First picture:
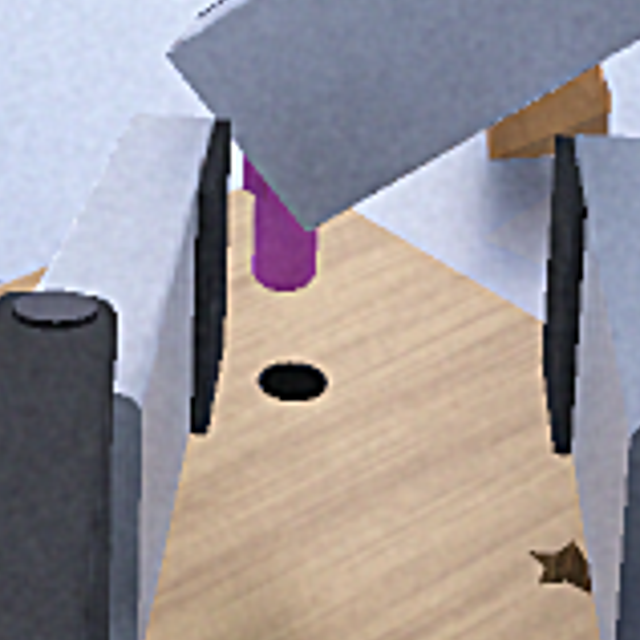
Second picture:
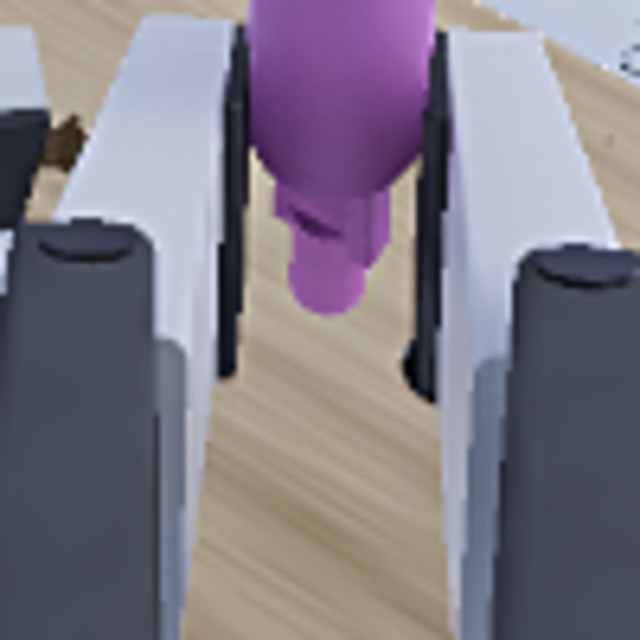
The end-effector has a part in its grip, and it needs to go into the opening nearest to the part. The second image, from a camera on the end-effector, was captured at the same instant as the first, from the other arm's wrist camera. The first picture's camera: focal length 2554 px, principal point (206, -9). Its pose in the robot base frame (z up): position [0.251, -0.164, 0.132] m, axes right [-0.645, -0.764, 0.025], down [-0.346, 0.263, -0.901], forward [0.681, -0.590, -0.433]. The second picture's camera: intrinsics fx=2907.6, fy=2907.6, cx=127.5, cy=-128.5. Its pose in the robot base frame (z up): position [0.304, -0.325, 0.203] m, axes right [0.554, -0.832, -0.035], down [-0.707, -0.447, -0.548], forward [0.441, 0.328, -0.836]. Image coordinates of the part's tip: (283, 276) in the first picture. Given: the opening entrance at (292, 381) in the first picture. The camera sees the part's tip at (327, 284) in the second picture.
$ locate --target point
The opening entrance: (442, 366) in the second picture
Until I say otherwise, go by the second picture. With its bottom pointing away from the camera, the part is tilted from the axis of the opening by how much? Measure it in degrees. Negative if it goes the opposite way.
0
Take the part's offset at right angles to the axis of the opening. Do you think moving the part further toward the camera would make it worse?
Yes
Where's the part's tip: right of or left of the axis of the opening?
Left
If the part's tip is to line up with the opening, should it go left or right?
Right
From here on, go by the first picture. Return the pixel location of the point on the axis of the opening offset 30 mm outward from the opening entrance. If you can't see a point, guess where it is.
(307, 73)
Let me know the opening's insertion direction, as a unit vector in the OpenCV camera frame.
[-0.02, 0.90, 0.43]
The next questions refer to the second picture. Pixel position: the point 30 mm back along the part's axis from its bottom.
(338, 66)
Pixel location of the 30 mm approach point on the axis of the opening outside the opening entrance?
(468, 176)
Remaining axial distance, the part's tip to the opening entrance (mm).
16.0 mm
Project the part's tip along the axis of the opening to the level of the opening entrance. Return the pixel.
(322, 379)
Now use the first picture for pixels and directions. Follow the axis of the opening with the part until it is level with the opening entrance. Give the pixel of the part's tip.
(276, 440)
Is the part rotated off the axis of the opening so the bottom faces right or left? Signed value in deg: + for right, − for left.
0
